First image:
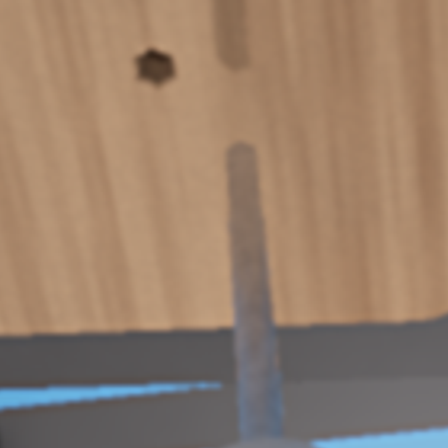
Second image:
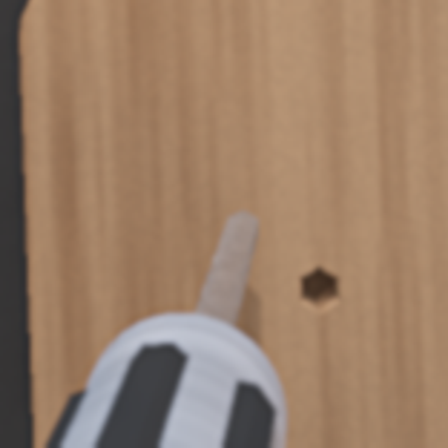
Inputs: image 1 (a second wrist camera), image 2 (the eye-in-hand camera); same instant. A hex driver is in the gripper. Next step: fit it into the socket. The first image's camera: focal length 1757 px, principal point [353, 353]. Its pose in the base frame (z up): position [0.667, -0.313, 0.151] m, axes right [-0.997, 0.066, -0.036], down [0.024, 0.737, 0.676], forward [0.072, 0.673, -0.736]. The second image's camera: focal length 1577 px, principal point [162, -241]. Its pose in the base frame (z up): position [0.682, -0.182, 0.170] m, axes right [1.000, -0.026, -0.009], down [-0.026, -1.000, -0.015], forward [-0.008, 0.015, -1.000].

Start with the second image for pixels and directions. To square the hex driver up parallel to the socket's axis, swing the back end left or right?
right
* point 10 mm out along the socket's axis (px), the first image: [140, 134]
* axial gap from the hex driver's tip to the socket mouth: 3 mm
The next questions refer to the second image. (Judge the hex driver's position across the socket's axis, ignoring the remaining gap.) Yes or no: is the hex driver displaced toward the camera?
Yes
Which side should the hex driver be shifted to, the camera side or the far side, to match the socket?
The far side, 8 mm.
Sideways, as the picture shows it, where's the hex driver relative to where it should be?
Too far left
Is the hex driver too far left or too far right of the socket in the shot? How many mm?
Left, 6 mm
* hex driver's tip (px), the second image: [243, 226]
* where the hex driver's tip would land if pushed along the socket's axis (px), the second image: [241, 215]
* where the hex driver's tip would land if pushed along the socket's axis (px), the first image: [244, 131]
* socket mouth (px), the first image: [154, 67]
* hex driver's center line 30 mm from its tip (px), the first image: [259, 385]
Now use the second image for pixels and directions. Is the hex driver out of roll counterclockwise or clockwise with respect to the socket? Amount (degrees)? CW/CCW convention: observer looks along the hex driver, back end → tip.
clockwise, 3.3°
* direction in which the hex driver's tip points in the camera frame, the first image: [-0.09, -0.66, 0.74]
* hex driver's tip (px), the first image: [240, 154]
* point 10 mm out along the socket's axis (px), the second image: [330, 326]
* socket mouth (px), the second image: [319, 289]
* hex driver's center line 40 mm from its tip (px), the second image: [190, 400]
